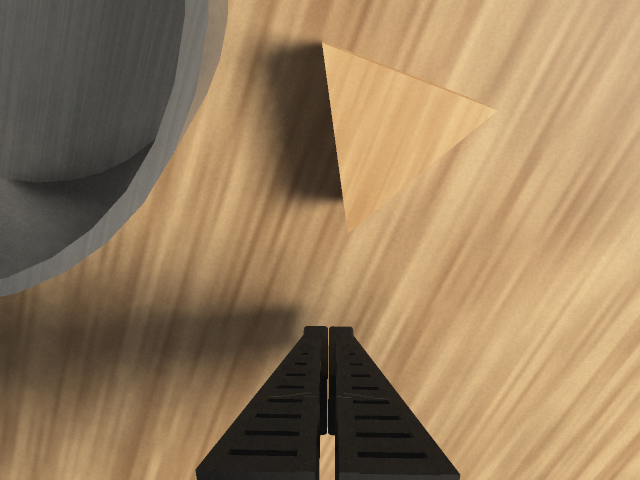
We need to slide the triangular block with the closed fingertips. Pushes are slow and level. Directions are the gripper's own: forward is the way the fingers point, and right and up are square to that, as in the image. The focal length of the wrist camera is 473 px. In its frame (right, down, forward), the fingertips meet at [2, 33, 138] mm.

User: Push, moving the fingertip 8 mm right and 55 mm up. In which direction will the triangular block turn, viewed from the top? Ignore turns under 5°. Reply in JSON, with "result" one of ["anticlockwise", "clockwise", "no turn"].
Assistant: {"result": "clockwise"}
